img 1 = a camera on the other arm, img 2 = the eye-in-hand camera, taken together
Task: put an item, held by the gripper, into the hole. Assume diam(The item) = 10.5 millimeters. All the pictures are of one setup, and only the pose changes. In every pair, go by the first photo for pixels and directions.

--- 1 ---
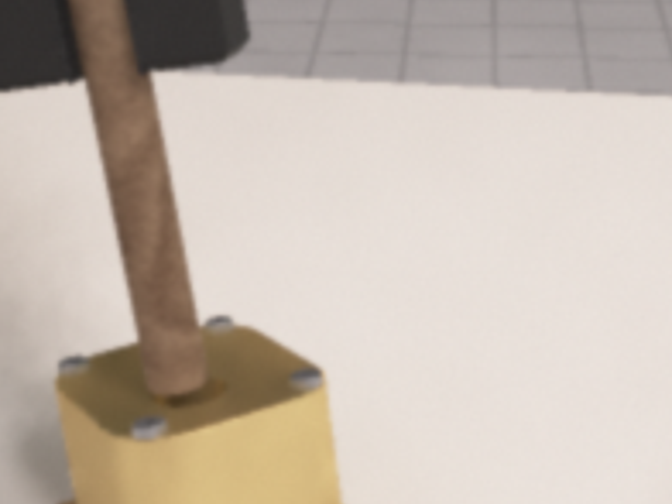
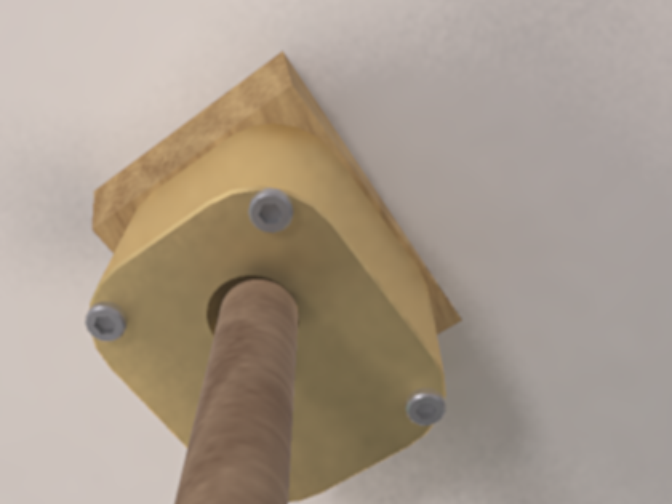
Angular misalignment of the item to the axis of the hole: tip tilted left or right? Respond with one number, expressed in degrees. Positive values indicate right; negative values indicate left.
2
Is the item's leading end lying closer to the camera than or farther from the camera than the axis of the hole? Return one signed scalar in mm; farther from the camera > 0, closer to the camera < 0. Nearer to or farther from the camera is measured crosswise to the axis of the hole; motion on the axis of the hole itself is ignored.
-1.5
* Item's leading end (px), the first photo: (178, 381)
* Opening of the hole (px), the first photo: (189, 391)
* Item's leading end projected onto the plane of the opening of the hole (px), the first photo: (180, 396)

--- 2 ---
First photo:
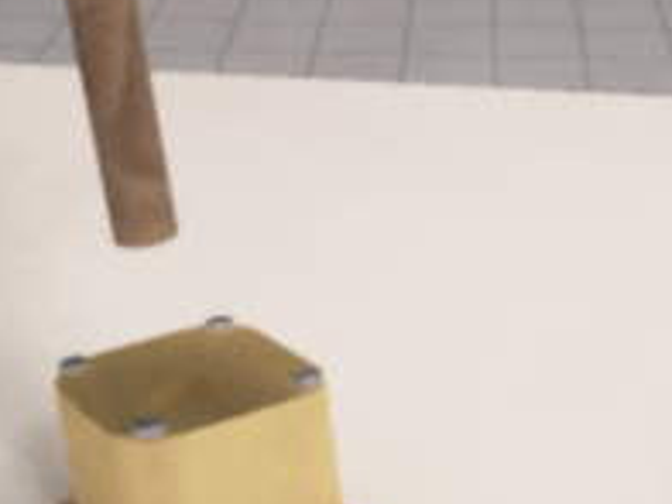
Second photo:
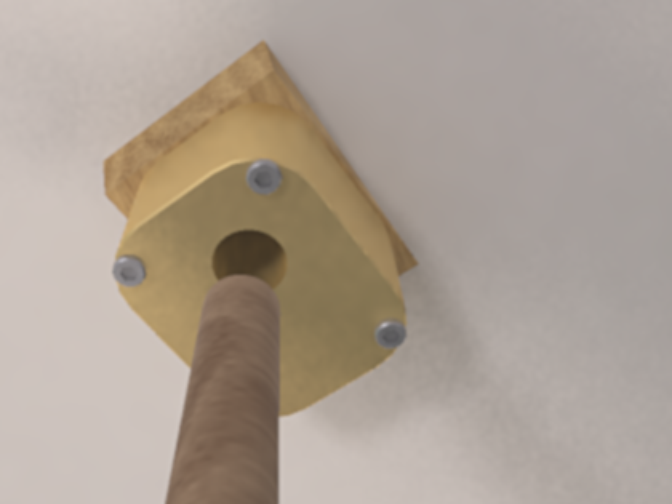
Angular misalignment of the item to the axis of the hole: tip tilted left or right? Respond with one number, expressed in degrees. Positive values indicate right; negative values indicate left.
2
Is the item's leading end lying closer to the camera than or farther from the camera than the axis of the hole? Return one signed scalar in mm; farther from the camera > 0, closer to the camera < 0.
-9.4
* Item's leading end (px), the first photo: (146, 235)
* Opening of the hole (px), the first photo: (189, 391)
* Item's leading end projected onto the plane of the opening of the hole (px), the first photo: (174, 415)

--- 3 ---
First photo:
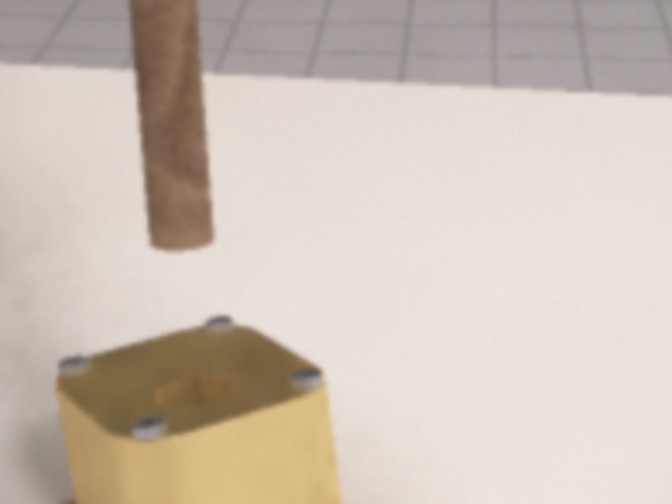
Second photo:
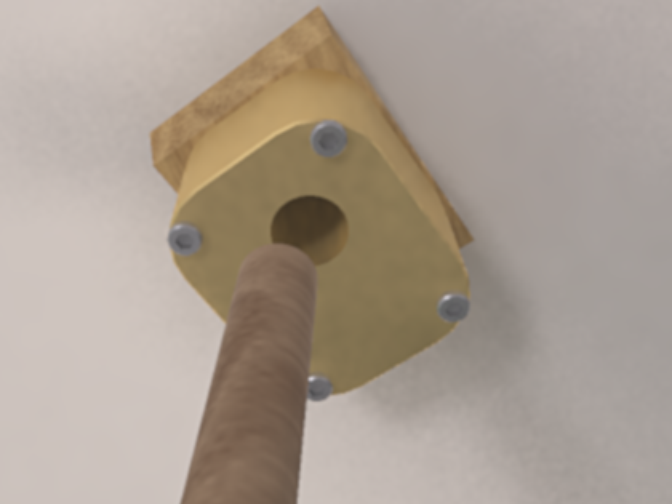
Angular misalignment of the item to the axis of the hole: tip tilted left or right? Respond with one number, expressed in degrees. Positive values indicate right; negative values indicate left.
-4
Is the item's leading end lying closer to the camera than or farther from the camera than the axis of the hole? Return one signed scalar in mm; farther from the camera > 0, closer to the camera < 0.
-8.3
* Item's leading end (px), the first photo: (181, 241)
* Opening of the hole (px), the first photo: (189, 391)
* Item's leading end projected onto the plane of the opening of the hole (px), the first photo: (207, 407)

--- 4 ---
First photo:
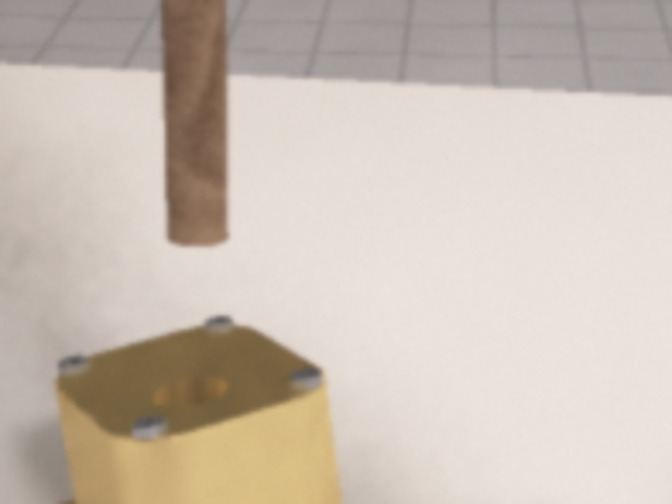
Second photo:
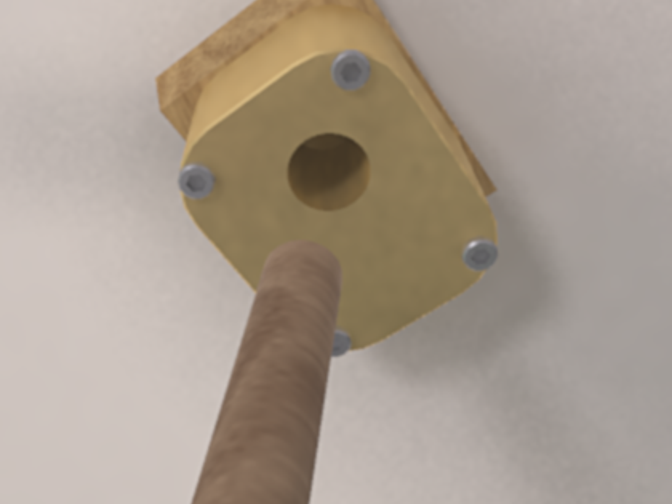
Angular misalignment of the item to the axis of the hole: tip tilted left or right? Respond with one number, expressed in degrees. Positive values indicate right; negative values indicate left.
-7
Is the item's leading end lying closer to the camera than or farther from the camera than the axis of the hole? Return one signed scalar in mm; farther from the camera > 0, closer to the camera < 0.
1.8
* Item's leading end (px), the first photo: (197, 237)
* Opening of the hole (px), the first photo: (189, 391)
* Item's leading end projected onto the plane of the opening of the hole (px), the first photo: (219, 383)

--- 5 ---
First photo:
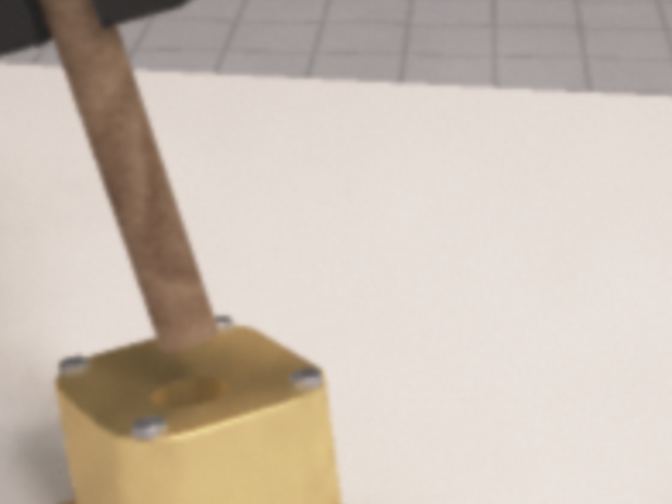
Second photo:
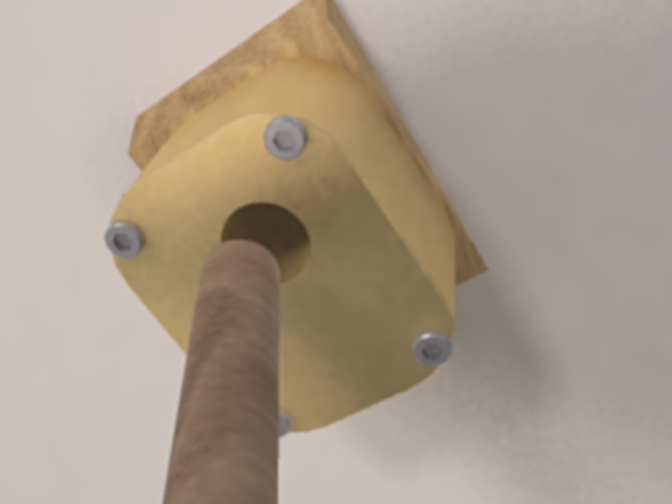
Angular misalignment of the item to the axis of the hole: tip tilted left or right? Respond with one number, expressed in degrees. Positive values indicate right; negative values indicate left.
9
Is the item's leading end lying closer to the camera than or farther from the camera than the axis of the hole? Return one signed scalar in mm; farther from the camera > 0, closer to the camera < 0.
-0.7
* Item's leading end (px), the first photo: (189, 338)
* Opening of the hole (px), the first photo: (189, 391)
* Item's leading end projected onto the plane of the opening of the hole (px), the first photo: (197, 392)

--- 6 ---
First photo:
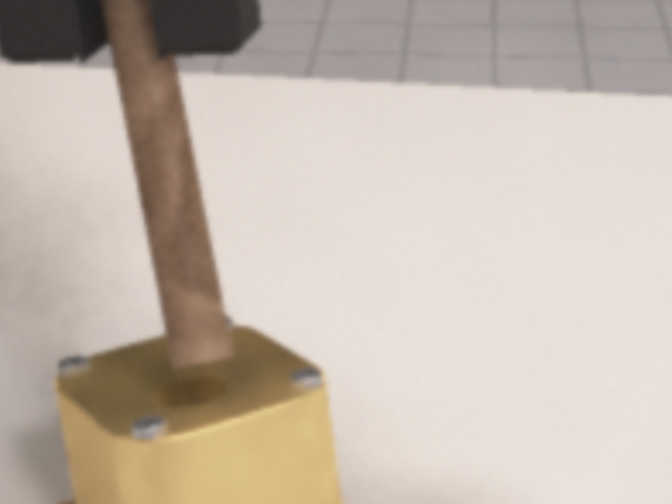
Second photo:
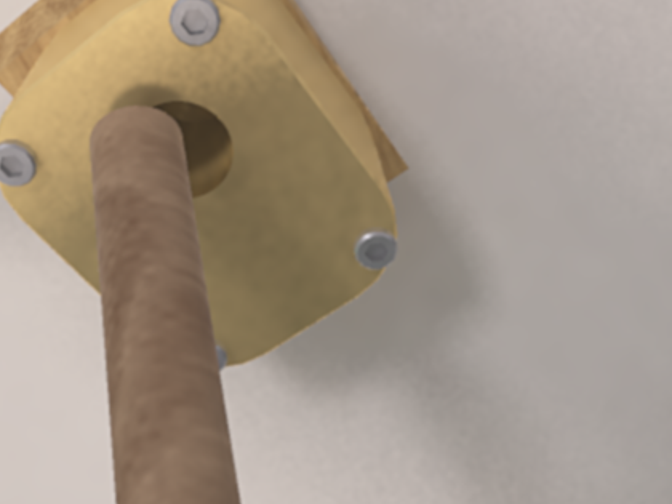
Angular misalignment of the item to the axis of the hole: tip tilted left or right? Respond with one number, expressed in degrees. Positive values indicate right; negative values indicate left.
2
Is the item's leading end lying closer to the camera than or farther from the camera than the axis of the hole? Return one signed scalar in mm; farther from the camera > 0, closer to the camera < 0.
-5.2
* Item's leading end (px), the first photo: (203, 363)
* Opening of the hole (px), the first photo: (189, 391)
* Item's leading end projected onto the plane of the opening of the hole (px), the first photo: (209, 400)
